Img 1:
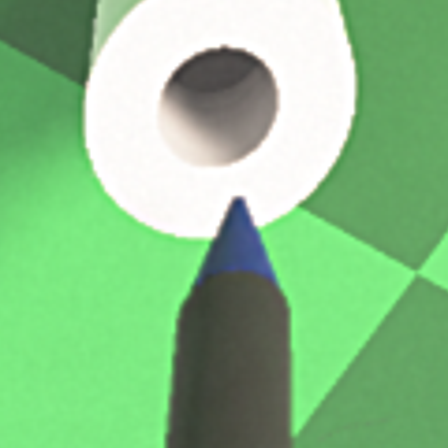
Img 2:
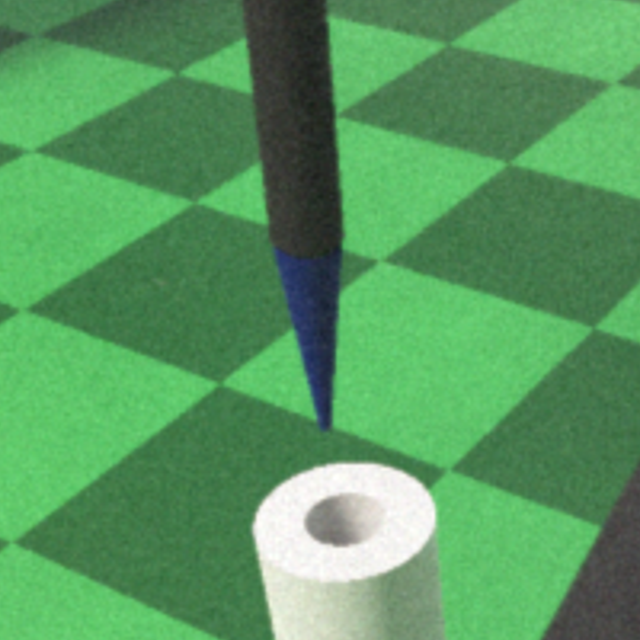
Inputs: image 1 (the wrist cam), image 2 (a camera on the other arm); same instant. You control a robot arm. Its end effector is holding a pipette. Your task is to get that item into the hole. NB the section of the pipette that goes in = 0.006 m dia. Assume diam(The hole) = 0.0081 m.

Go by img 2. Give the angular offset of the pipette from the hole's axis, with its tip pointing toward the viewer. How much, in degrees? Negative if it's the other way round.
1

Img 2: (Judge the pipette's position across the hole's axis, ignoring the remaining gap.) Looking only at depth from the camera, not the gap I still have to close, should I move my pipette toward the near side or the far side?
Toward the near side.

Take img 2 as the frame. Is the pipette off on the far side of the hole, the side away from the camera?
Yes

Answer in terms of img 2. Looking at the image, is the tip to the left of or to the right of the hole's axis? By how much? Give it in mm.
0.6 mm left

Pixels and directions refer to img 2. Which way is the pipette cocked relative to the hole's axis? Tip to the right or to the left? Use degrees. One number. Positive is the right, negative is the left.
-2

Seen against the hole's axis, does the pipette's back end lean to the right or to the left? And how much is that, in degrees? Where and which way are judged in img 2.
2° right
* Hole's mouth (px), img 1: [217, 108]
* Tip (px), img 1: [237, 202]
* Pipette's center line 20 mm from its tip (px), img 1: [233, 322]
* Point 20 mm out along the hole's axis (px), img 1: [223, 202]
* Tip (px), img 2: [325, 427]
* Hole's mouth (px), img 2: [345, 519]
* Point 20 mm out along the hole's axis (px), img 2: [320, 346]
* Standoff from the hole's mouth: 8.3 mm
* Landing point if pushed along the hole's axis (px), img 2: [335, 494]
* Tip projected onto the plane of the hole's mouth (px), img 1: [234, 164]
